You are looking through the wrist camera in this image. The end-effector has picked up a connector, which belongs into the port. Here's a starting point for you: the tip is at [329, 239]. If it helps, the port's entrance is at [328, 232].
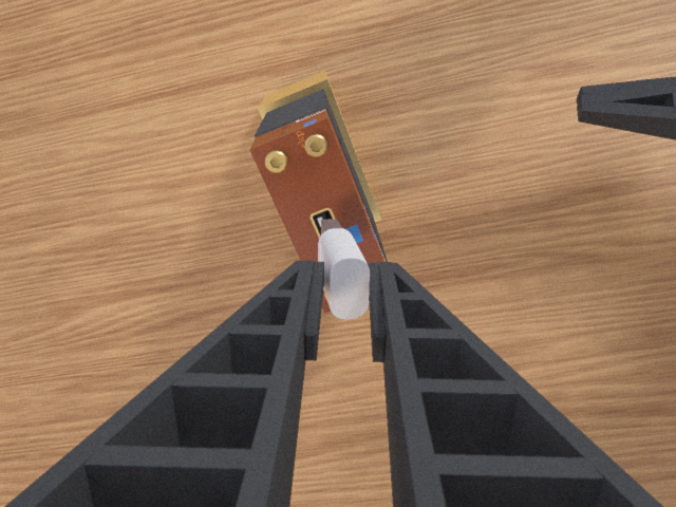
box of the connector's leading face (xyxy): [321, 218, 337, 260]
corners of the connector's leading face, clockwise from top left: [321, 219], [337, 218], [336, 259], [321, 260]
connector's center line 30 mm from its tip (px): [347, 284]
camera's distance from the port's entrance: 16.0 cm
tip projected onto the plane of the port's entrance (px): [328, 231]
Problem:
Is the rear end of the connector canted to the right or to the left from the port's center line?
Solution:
right
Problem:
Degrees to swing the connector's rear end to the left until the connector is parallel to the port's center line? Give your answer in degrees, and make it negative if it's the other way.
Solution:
7
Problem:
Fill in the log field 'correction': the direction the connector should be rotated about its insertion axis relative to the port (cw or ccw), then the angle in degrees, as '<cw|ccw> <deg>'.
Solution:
ccw 22
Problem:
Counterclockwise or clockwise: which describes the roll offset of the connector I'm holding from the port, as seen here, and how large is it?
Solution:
Clockwise, 22°.
